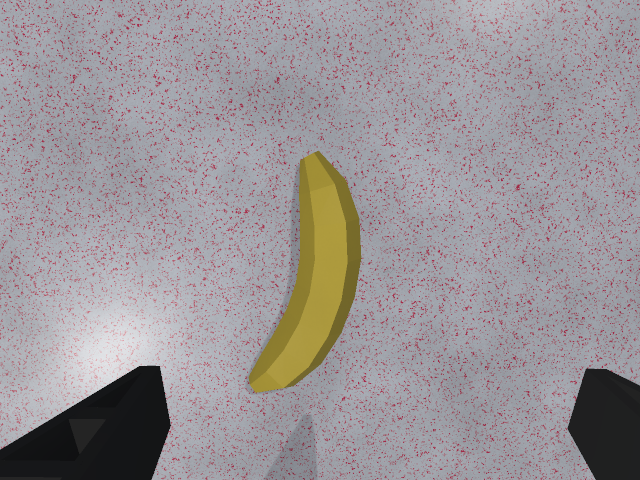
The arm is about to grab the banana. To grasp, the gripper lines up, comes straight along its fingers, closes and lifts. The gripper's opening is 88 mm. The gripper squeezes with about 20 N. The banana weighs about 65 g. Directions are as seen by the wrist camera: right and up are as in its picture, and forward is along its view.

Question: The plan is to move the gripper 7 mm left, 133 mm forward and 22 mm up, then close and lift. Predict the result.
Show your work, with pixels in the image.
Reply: Open fingertips: (244, 261) and (408, 262)
Their height above the table: 7 mm
Way in: clear.
The fingers overlap it by 24 mm from their tips.
Width at the pads: 34 mm
Once gripped, the pads press on it about 10° from head-on.
Weight: about 65 g
Center of mass: (314, 286)
The pads can hold that.
Answer: It's held firmly, and lifts cleanly.
